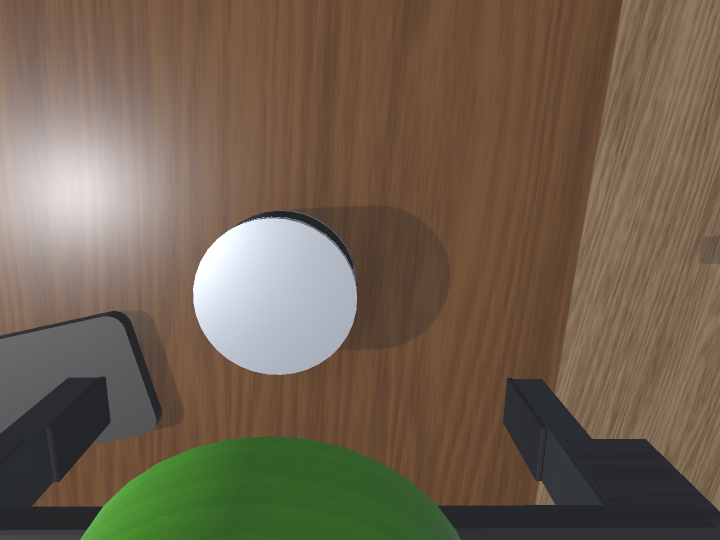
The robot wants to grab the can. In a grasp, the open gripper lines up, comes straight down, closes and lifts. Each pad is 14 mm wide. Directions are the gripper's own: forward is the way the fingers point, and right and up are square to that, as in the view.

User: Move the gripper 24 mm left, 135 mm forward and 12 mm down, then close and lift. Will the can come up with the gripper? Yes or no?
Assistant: Yes
